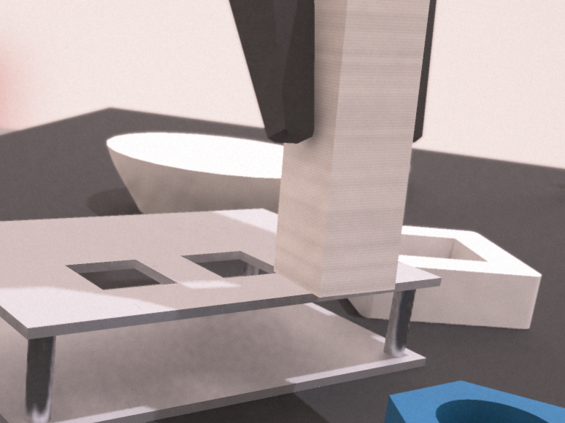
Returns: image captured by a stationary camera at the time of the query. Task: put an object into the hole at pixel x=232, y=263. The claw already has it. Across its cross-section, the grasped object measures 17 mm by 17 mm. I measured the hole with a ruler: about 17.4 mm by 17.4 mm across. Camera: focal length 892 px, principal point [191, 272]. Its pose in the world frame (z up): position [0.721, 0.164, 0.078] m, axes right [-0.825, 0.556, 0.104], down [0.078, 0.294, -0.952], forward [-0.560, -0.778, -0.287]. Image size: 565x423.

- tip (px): [332, 280]
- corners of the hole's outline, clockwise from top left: [180, 255], [240, 250], [286, 272], [224, 278]
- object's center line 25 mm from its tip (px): [345, 153]
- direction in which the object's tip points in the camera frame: [-0.05, 0.95, 0.29]
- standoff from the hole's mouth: 7 mm
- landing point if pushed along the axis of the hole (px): [327, 312]

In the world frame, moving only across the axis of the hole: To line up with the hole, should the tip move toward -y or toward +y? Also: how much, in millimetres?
33 mm -y

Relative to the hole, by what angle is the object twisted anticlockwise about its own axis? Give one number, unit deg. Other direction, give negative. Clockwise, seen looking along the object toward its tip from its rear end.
-9

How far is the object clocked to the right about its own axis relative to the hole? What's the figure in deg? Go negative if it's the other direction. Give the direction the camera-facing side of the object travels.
-9

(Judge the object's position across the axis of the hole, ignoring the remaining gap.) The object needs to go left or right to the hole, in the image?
Left

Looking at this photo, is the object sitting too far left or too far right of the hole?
It's sitting too far right.

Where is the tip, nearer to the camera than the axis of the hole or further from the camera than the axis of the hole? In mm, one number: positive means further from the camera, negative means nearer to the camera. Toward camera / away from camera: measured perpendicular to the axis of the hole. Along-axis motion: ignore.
-26

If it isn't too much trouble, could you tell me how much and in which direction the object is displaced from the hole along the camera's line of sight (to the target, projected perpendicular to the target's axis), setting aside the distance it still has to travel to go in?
26 mm toward the camera

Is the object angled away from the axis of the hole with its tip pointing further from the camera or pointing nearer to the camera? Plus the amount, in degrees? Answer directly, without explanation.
1° further

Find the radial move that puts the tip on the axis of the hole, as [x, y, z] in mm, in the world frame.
[-1.4, -33.5, 0.0]

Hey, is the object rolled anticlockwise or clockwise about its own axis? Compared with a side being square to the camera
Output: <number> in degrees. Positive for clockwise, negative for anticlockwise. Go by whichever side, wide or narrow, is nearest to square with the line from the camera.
-35

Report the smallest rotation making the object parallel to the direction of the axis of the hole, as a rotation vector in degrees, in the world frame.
[-2, -3, 0]

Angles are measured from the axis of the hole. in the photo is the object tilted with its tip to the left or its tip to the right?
right
